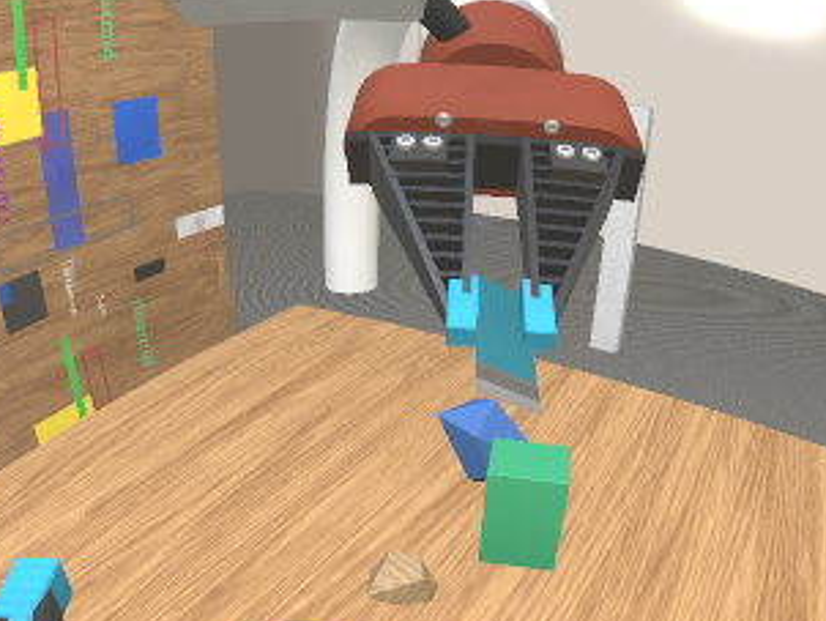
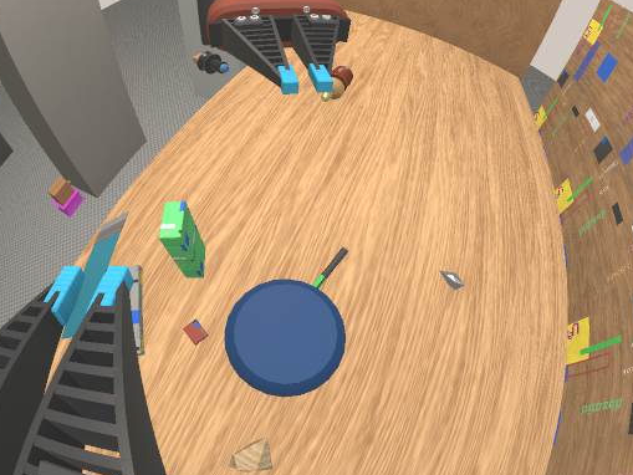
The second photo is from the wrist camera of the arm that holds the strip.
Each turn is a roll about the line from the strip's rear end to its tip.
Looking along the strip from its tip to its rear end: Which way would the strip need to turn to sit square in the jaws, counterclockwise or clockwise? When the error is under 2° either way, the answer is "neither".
Counterclockwise
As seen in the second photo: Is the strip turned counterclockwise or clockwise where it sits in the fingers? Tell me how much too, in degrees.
Counterclockwise, 23°
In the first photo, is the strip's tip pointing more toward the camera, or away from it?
Toward
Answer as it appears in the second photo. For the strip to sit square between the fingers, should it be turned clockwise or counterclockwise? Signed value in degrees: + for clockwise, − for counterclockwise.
23
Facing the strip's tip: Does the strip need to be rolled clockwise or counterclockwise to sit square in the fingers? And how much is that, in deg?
Counterclockwise, 23°
